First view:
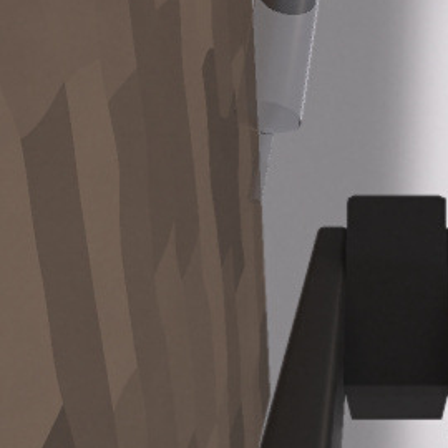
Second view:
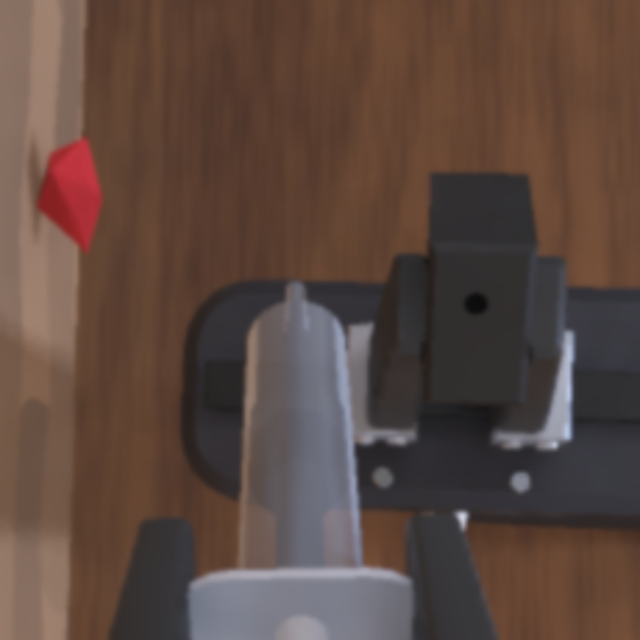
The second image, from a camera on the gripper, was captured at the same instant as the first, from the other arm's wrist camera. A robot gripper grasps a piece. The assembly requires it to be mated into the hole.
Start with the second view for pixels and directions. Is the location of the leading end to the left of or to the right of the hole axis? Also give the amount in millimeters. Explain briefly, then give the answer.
Leading end at (295, 290), hole at (476, 303)
Gap along the axis ≈ 9.6 mm
Pushed straight in, it lands at (300, 266)
Its miss has a component of 178.0 px left
Scale that way ≈ 6.18 px/mm
Offset = 178.0 / 6.18 = 28.8 mm
So: Left, 28.8 mm
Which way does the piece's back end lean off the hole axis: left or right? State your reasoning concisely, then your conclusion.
Leading end at (295, 290)
50 mm back along its center line: (298, 451)
If it were straight, that would be at (262, 446)
The difference has a component of 35.4 px right
At about 7.77 px/mm, that's 35.4 / 7.77 = 4.6 mm
Its back end leans asin(4.6 / 50) = 5° that way, so its leading end points left
So: Right
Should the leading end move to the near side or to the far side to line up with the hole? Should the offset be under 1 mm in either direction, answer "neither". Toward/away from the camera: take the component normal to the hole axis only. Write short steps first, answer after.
The second view: leading end at (295, 290), hole at (476, 303)
The first view: leading end at (254, 201), hole at (393, 233)
Let g be the gap along the axis, d the offset away from the second view's camera, and s the offset to the right in the second view
s ≈ -28.8 mm
In the second view it looks -3.9 mm out along the axis: 0.41 g + 0.9 d + 0.13 s = -3.9
In the first view it looks 6.6 mm out along the axis: 0.92 g + 0.38 d + 0.02 s = 6.6
Solving: g = 9.7 mm, d = -4.6 mm
So: Far side
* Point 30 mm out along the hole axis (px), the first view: (393, 100)
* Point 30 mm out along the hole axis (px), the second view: (479, 388)
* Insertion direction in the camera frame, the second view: [0.09, -0.54, 0.84]
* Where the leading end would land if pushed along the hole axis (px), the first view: (251, 244)
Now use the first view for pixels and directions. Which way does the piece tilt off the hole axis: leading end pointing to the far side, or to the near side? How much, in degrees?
Far side, 1 degree
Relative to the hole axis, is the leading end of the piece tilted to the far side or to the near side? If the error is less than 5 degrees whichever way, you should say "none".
none
